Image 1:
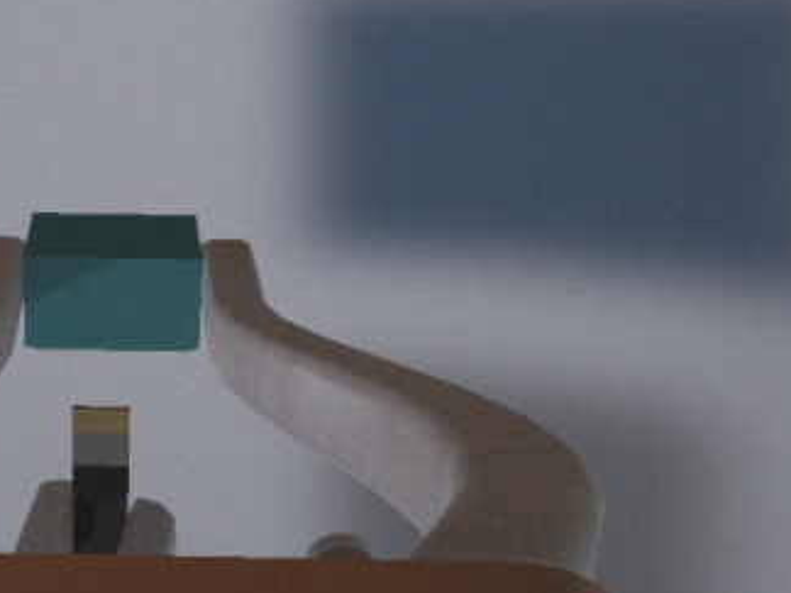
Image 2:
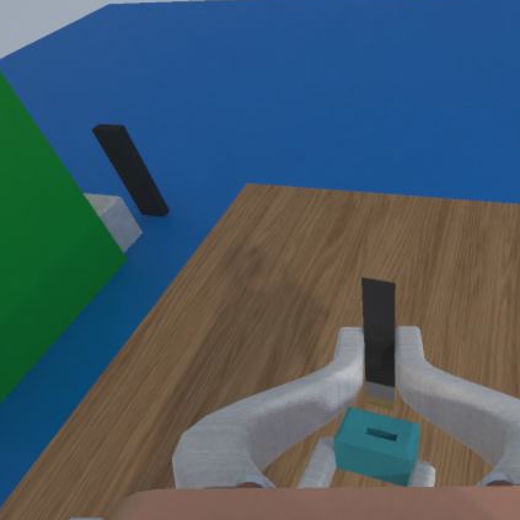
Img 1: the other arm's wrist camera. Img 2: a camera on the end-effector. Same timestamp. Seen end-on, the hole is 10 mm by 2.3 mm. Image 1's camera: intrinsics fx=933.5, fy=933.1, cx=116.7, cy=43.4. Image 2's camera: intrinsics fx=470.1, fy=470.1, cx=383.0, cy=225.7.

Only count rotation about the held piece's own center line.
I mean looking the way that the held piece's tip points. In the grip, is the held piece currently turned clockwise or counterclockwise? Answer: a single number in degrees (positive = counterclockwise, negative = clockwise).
-16
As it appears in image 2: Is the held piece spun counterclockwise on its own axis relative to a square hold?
no
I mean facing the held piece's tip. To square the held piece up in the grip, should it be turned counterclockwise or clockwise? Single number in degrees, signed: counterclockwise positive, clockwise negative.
-16
